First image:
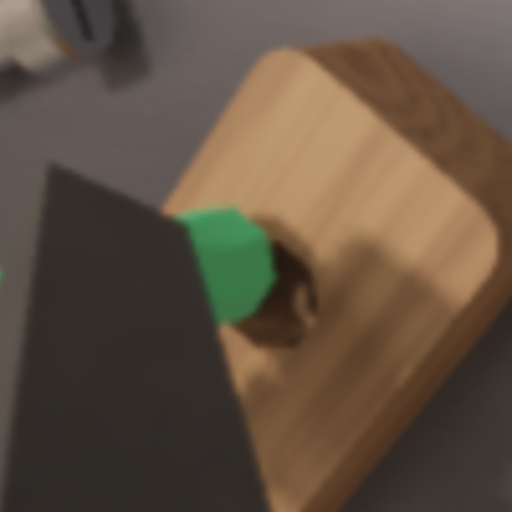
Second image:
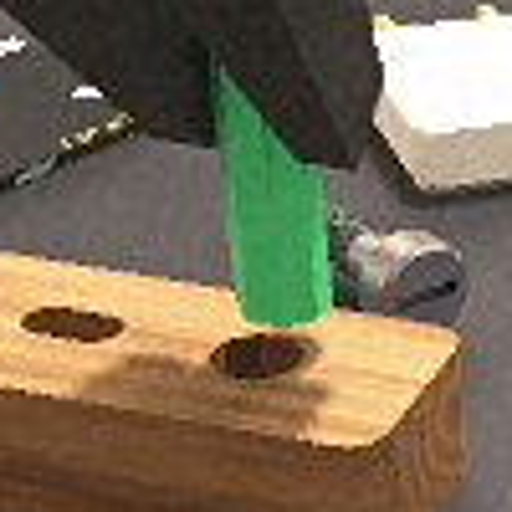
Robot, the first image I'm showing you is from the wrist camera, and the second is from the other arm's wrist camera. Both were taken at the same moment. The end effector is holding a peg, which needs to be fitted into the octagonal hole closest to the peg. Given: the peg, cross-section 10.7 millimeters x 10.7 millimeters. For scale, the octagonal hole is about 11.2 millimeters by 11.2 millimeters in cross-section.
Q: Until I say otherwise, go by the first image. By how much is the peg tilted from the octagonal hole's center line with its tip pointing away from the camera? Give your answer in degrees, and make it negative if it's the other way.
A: -1
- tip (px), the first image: [224, 261]
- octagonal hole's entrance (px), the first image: [267, 295]
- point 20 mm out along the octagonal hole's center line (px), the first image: [157, 341]
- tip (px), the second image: [285, 306]
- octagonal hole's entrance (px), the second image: [256, 356]
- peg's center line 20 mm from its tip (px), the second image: [268, 156]
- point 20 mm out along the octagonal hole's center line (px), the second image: [240, 209]
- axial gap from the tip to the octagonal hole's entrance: 5 mm
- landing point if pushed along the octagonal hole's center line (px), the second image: [289, 344]
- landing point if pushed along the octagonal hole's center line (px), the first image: [251, 251]

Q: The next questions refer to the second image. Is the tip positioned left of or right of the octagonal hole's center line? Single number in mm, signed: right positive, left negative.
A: 4

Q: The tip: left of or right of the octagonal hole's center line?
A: right
